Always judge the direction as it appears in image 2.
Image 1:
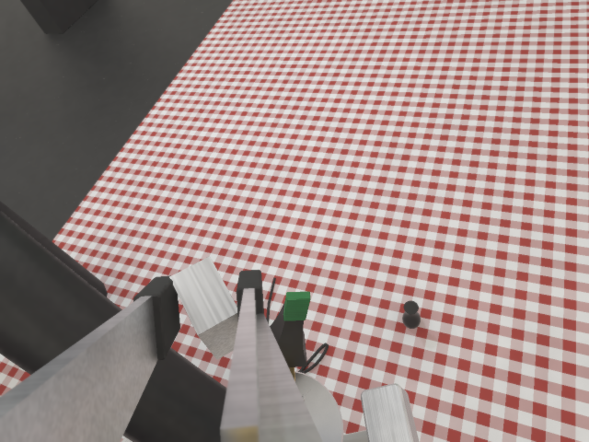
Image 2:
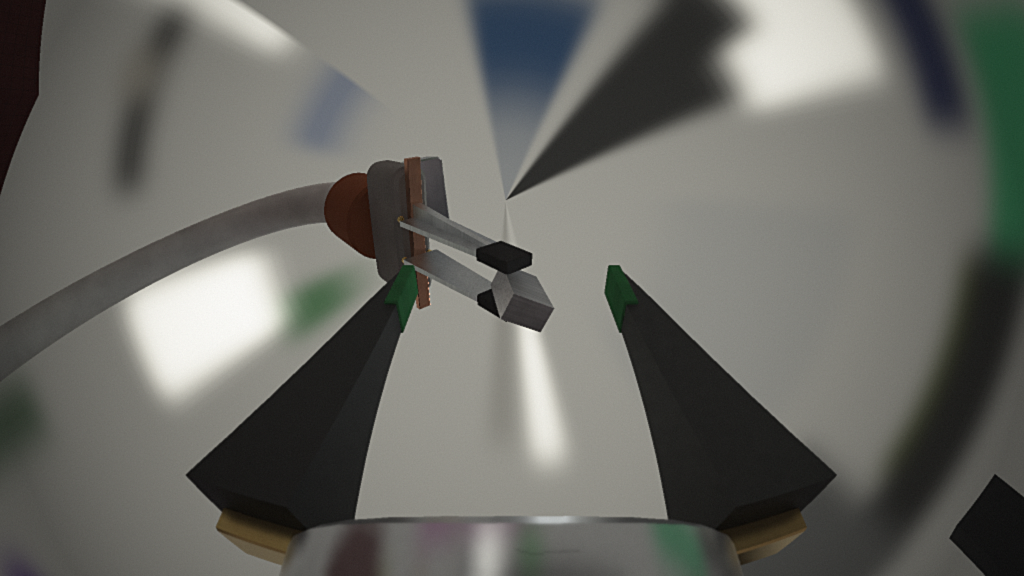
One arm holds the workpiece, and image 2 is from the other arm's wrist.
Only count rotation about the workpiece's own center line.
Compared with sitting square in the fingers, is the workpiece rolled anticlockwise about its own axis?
no

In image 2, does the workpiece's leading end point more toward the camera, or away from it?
toward
